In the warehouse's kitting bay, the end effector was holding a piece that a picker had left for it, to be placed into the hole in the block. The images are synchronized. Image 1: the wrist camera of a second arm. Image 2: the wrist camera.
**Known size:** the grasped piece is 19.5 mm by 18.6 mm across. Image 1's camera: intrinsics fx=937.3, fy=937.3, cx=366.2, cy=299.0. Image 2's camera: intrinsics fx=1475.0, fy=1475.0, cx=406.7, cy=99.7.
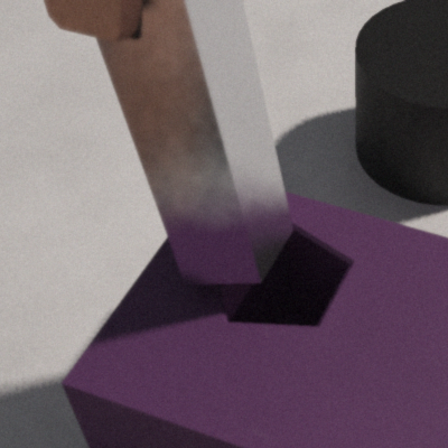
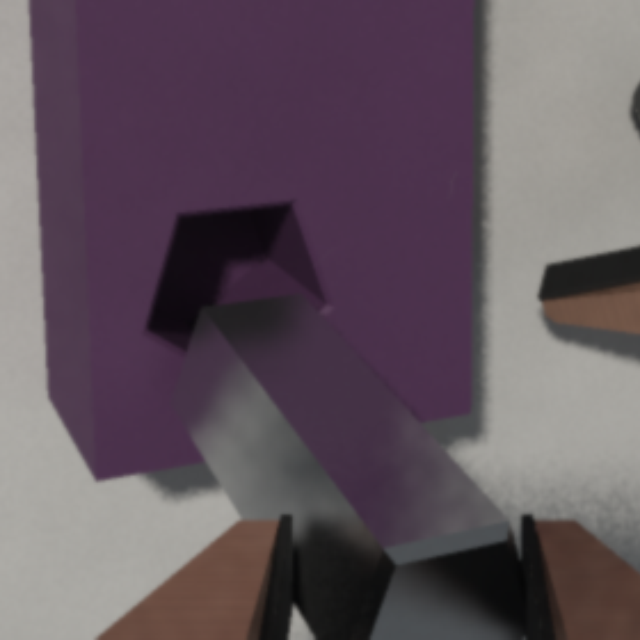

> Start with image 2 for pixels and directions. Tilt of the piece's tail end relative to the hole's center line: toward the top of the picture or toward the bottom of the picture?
down
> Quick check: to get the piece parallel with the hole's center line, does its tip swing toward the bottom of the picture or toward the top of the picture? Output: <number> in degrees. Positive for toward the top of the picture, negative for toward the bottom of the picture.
-6
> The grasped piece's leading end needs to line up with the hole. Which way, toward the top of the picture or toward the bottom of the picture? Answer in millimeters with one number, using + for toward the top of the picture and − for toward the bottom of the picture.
8
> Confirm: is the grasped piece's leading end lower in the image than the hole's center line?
yes
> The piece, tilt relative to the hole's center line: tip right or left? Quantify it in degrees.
0°
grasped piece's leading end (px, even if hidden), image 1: (232, 250)
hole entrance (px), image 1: (279, 275)
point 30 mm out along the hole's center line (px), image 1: (264, 131)
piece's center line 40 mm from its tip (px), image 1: (169, 34)
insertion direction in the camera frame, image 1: [-0.01, 0.64, 0.77]
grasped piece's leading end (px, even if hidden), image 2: (248, 361)
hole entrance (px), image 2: (240, 289)
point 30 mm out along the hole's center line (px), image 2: (333, 372)
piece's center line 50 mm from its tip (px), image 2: (428, 599)
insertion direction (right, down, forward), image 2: [-0.41, -0.16, 0.90]
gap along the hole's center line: 3 mm
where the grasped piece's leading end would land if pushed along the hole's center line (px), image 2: (241, 354)
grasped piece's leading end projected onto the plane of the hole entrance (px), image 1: (234, 261)
